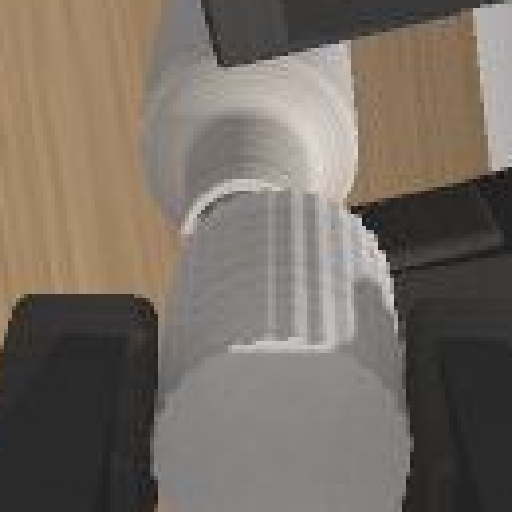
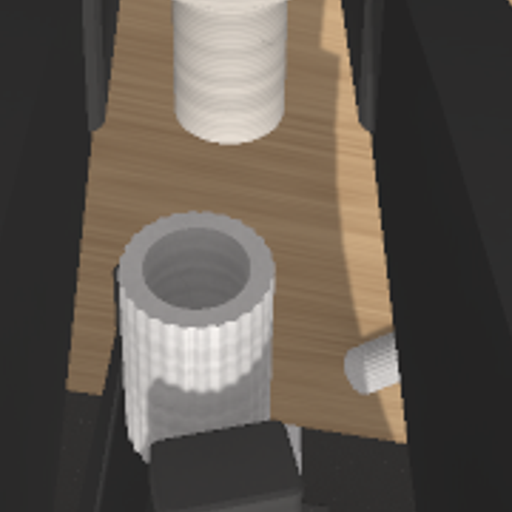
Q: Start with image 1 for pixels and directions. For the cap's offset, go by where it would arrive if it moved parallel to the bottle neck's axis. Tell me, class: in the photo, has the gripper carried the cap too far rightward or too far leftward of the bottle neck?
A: It has carried it too far rightward.
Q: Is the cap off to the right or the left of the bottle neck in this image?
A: The right
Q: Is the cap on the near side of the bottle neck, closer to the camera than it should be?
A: Yes
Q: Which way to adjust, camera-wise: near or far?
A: Far.
